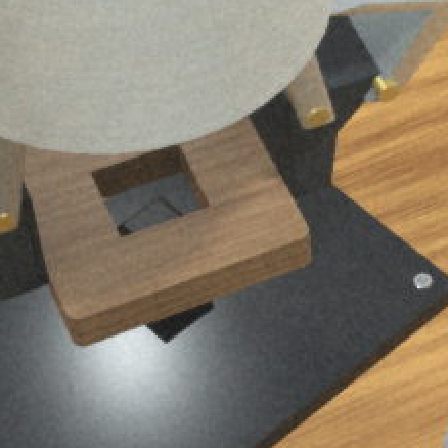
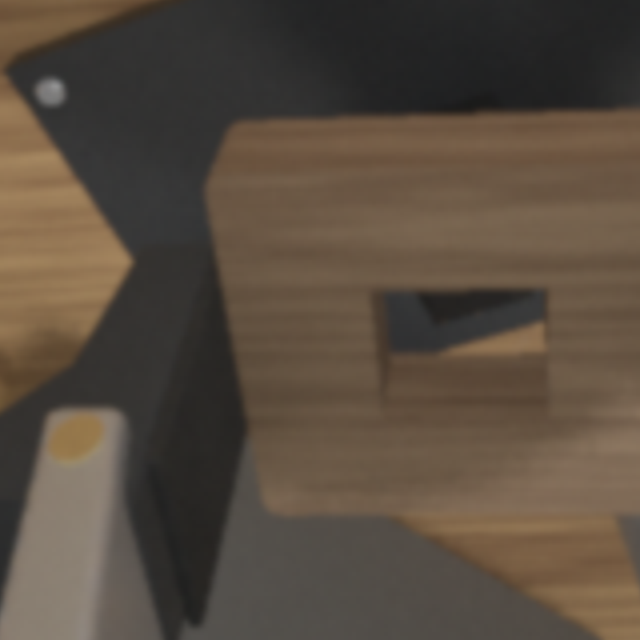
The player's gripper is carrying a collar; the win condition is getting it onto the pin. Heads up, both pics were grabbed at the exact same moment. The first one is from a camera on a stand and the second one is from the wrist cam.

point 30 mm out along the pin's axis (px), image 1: [139, 126]
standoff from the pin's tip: 1.7 mm
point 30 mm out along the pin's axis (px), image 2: [457, 522]
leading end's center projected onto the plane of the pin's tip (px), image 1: [155, 223]
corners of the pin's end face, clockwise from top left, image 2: [411, 266], [484, 244], [513, 301], [442, 322]
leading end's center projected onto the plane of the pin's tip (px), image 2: [463, 283]
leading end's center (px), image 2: [463, 293]
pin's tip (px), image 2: [463, 284]
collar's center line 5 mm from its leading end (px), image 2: [462, 326]
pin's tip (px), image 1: [155, 224]
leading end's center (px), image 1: [154, 218]
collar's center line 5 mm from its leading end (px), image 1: [152, 202]

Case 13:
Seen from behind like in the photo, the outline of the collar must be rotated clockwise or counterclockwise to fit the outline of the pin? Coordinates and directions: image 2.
counterclockwise

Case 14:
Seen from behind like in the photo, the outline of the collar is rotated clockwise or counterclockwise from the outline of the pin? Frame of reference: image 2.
clockwise

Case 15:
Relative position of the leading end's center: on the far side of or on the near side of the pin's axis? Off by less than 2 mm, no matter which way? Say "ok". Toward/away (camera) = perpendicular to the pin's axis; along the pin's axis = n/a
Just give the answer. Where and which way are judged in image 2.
ok
